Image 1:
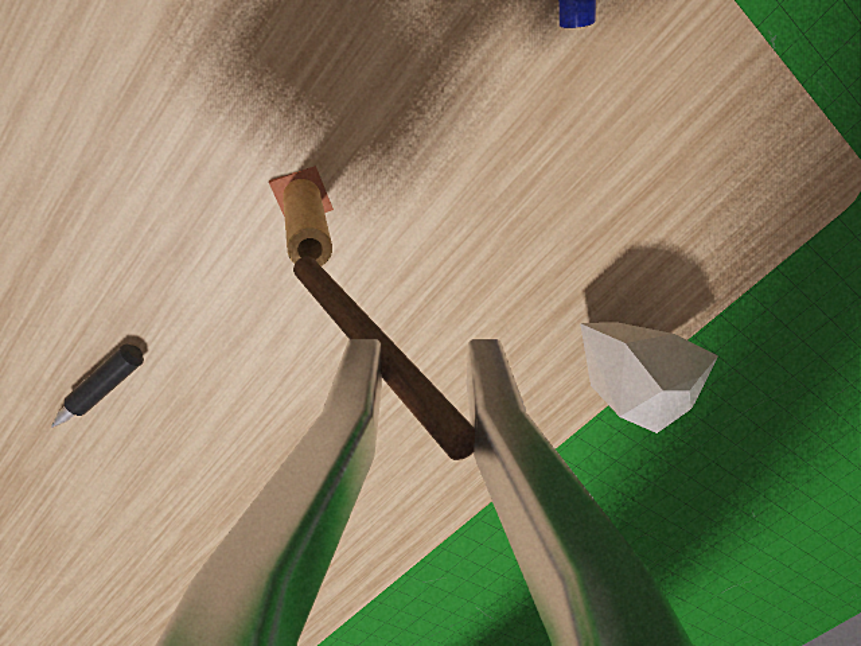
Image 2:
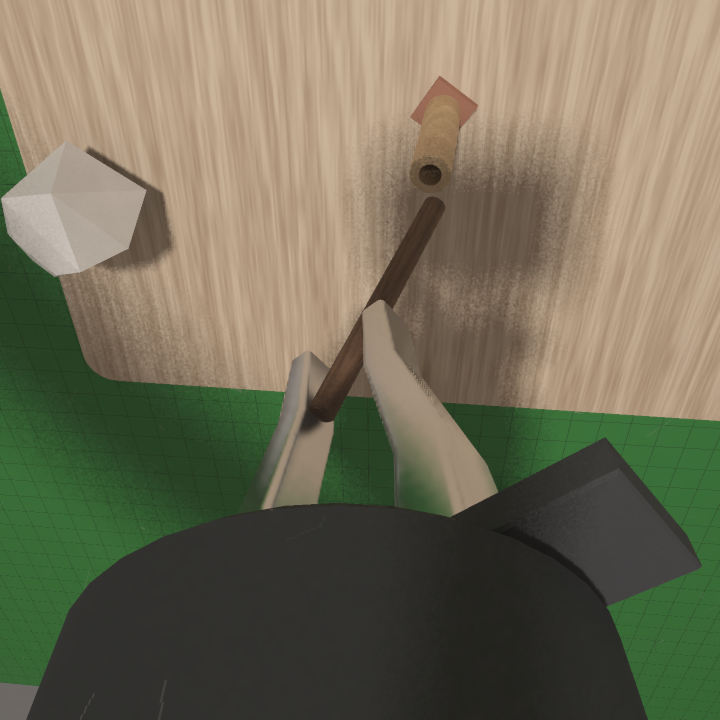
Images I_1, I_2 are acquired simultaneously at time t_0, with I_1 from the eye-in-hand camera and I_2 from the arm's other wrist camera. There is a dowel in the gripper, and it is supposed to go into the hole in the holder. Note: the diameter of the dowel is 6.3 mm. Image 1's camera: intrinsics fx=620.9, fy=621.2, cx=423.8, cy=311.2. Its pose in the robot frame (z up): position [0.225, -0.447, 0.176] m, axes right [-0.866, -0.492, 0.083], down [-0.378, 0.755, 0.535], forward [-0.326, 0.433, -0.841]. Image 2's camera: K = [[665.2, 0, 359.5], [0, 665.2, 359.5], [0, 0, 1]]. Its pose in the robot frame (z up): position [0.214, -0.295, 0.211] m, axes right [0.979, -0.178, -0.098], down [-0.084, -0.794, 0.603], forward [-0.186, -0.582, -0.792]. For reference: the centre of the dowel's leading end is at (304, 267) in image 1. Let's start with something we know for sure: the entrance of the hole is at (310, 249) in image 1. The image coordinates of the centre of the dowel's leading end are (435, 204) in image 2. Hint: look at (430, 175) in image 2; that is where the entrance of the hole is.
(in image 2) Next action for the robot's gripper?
Swing the dowel's back end 13° right and 12° closer to the camera, pivoting on its tip. Move the dowel 0.31 cm left. Then slide it straight in.
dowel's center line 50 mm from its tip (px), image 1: (396, 369)
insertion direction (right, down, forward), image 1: [-0.22, -0.49, 0.84]
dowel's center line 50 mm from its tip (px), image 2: (364, 335)
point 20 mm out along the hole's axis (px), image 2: (422, 210)
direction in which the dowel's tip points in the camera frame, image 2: [0.40, -0.75, 0.52]
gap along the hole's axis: 1.55 cm
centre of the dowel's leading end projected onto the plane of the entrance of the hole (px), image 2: (440, 177)
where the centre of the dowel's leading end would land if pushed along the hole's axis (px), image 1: (301, 242)
